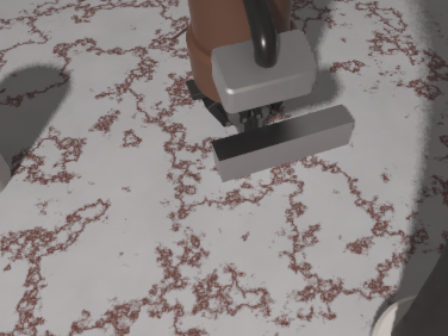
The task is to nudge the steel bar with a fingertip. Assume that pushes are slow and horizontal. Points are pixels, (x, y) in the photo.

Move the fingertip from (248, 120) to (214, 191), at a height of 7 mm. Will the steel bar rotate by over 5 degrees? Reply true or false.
true
